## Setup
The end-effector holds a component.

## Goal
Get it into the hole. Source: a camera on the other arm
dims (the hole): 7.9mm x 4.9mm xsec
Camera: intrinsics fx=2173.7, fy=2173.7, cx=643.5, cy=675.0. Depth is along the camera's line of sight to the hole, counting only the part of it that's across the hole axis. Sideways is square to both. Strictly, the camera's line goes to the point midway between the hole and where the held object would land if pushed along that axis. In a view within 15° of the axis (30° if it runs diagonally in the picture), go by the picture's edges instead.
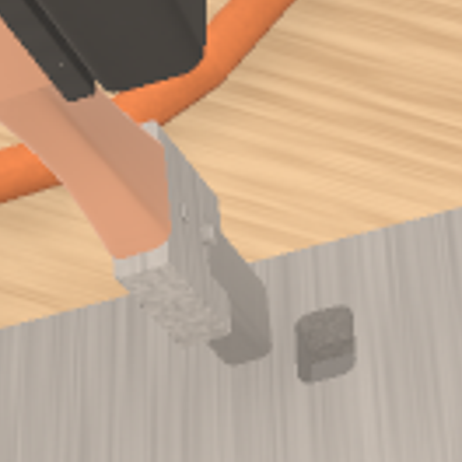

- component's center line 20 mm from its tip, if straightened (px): [146, 137]
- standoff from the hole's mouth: 3.6 mm
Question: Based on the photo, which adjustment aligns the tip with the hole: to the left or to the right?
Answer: right
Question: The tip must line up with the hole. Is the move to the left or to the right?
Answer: right
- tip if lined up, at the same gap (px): [309, 313]
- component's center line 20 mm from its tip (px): [126, 188]
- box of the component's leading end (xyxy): [223, 290, 272, 364]
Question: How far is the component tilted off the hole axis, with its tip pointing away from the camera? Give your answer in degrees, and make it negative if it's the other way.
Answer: 10
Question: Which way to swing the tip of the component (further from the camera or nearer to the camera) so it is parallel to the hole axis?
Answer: nearer
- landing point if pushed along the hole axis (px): [264, 357]
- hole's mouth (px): [325, 343]
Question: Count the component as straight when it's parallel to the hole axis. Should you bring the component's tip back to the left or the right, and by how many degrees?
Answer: The left, 8°
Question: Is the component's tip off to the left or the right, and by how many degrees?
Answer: The right, 8°
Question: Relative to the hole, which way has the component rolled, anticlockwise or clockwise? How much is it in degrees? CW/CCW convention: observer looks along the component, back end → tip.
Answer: clockwise, 1°
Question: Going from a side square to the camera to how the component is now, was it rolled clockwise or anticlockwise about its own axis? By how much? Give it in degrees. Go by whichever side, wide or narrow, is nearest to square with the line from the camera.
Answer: clockwise, 29°
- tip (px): [247, 327]
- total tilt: 13°
